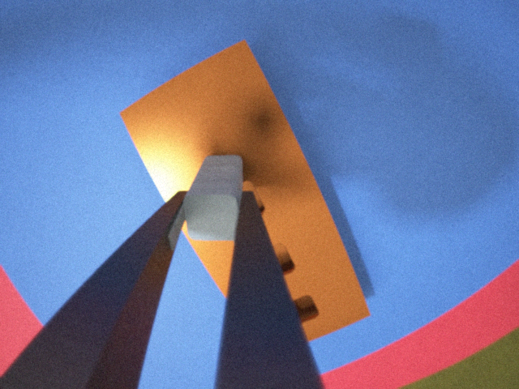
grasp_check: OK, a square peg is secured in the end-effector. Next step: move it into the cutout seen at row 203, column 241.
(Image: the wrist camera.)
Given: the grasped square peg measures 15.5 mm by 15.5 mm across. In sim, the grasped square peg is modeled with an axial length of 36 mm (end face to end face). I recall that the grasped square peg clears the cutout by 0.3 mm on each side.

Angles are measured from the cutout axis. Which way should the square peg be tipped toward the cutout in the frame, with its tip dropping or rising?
dropping
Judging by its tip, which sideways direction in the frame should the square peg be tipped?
Right
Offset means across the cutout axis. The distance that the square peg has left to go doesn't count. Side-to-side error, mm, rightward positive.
-6.9 mm
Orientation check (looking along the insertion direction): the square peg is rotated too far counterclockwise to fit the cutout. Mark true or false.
False
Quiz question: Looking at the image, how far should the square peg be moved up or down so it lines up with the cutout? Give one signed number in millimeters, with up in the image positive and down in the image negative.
-13.6 mm
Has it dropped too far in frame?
No
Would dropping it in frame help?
Yes
